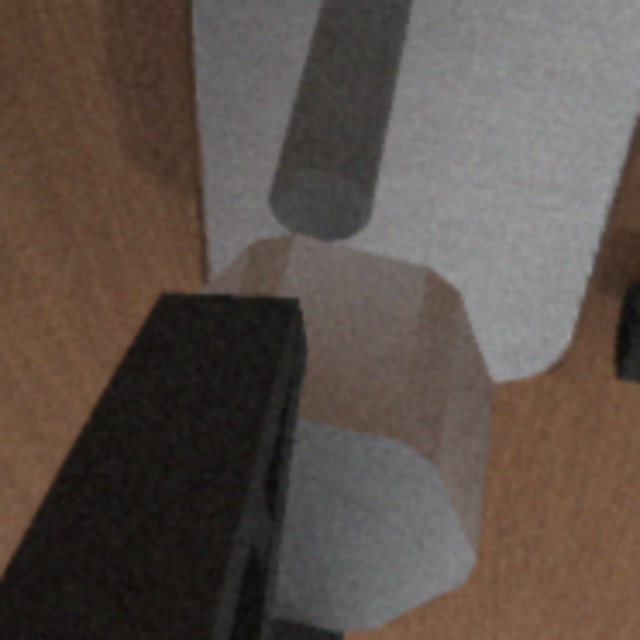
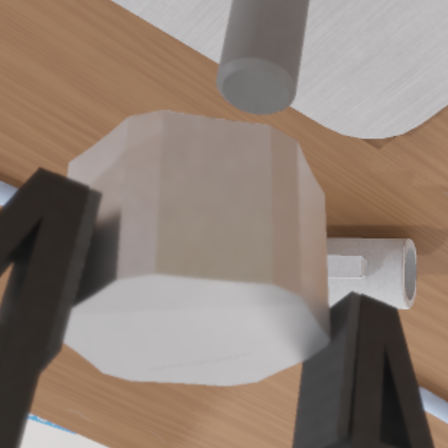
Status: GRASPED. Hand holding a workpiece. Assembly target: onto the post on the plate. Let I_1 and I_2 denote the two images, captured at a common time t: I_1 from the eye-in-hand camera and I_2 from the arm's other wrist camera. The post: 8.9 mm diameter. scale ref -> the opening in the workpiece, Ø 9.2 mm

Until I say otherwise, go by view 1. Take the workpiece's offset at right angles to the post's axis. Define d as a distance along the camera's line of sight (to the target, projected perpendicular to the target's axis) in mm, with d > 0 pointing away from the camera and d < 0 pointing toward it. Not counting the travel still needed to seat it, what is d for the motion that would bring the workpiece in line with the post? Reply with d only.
-2.4
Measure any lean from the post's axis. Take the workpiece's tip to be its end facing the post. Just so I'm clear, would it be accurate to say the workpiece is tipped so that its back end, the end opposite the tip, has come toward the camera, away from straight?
Yes
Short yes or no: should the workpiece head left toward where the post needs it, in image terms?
Yes
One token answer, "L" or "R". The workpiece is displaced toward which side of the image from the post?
R
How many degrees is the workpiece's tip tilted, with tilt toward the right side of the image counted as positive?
2°
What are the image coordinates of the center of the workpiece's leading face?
x=333, y=357
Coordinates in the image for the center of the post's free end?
x=318, y=213
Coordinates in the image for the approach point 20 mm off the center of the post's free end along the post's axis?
x=276, y=408
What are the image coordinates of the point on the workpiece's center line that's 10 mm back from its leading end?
x=312, y=452
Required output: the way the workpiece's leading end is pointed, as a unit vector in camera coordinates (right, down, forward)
[0.07, -0.78, 0.62]
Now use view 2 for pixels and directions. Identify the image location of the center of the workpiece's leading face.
x=199, y=185
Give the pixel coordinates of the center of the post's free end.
x=255, y=92
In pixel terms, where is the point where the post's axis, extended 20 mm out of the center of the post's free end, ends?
x=229, y=242
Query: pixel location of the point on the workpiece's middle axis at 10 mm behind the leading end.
x=197, y=270
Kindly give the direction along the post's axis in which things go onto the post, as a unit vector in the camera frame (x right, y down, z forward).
[0.05, -0.86, 0.51]
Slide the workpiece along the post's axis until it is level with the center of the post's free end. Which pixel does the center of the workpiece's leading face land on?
x=217, y=95
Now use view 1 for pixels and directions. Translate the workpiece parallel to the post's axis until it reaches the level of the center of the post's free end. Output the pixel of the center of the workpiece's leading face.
x=355, y=240
